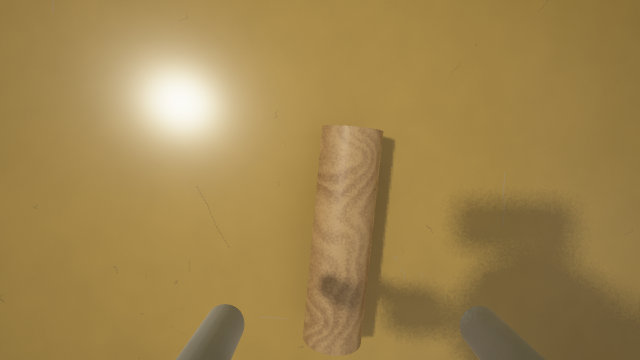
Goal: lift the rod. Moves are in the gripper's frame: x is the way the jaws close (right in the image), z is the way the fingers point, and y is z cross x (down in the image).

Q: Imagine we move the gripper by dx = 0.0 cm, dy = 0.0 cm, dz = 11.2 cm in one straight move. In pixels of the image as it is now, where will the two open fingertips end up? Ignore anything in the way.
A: [284, 237] and [388, 237]

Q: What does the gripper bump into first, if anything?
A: The table
